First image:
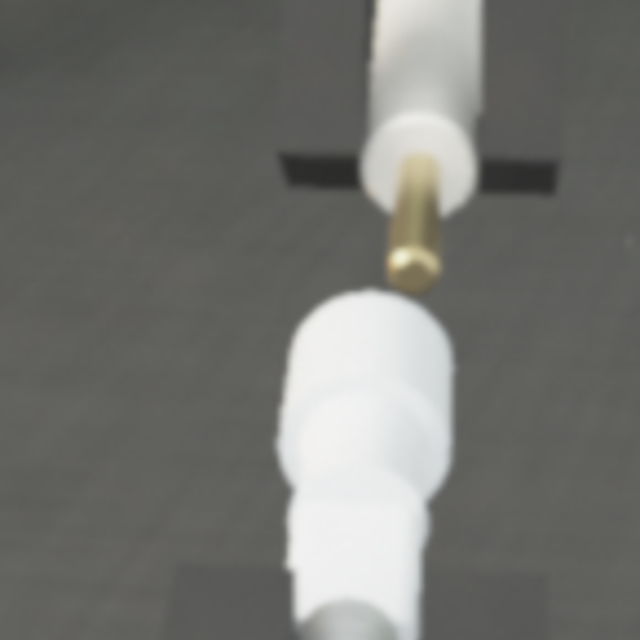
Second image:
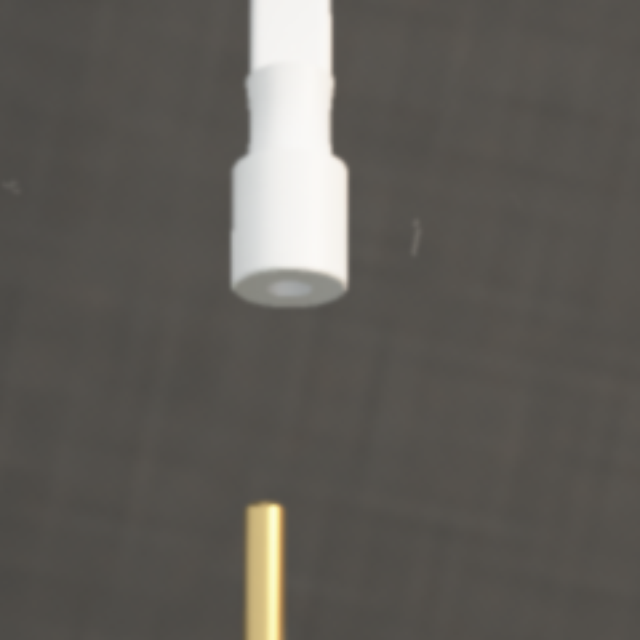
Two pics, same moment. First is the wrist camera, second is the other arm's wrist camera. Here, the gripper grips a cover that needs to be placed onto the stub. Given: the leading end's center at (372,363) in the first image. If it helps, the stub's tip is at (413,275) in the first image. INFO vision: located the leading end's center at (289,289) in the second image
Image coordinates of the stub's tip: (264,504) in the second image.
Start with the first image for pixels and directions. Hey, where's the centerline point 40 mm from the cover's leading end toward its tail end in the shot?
(349,620)

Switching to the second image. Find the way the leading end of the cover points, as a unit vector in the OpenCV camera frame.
[0.00, 0.99, -0.13]

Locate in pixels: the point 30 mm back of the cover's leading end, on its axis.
(290,55)

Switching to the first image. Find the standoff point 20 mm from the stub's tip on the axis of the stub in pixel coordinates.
(407,373)

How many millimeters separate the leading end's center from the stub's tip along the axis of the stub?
25.8 mm

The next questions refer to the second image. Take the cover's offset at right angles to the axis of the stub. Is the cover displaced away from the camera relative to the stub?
No

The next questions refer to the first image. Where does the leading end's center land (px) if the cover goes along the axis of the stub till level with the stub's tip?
(383,237)

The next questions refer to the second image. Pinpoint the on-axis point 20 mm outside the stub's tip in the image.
(265,345)

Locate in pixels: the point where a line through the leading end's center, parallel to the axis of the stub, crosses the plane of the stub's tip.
(288,497)
